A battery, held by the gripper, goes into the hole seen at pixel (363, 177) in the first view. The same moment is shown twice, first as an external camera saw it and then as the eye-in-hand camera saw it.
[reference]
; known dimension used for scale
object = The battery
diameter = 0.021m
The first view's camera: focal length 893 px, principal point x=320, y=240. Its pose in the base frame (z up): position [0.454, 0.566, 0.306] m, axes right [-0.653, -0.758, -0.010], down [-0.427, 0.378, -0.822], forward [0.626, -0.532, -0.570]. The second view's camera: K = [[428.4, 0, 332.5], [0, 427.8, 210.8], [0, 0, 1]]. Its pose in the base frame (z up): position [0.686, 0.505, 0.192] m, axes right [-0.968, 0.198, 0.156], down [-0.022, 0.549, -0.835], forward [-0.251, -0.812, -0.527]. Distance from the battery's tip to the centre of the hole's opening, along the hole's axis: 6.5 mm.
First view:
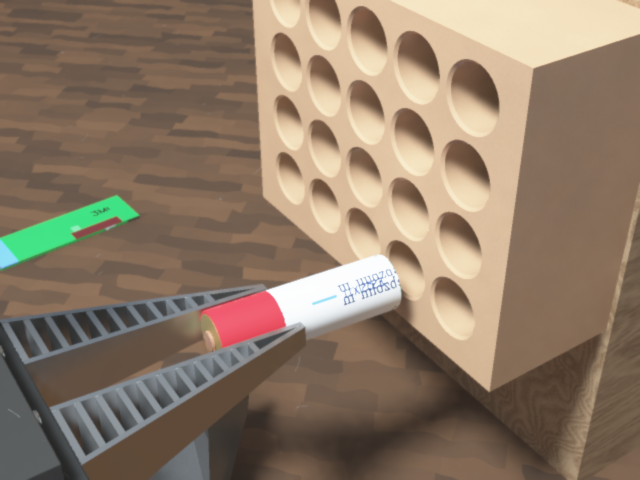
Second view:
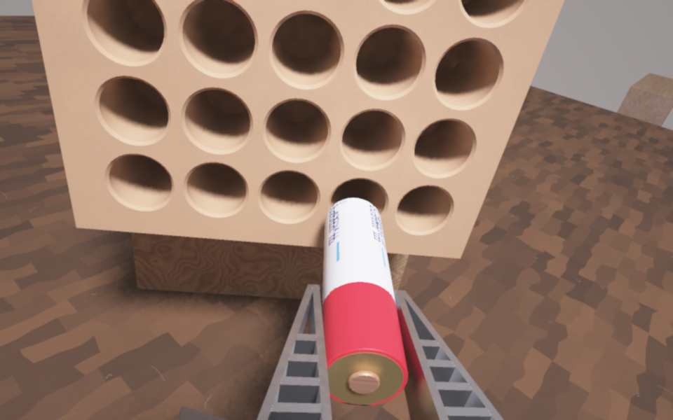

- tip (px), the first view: x=386, y=281
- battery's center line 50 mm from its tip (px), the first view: x=265, y=322
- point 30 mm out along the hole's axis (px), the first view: x=295, y=201
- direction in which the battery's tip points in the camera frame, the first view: [0.88, -0.27, 0.40]
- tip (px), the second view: x=352, y=221
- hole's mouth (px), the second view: x=297, y=131
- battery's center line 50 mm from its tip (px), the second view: x=359, y=318
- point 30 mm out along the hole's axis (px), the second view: x=297, y=172
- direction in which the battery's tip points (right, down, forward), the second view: [0.00, -0.52, 0.86]
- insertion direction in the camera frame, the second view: [-0.07, -0.54, 0.84]
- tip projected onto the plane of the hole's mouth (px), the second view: x=350, y=212
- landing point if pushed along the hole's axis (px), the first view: x=400, y=275

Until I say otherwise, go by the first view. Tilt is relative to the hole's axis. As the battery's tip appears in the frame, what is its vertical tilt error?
Tip tilted down

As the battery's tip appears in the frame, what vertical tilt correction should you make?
Tip tilted up

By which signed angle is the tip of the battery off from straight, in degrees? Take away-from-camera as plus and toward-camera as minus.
-3°

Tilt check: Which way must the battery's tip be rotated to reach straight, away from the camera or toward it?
The tip must be rotated 3° away from the camera.

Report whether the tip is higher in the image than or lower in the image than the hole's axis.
lower

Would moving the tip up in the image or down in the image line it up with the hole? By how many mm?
up, 39.2 mm

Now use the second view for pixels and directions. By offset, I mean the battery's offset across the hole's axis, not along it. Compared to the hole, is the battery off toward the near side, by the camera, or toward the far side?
Toward the far side, 35.9 mm.

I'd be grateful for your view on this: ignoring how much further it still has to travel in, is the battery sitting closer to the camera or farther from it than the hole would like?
farther
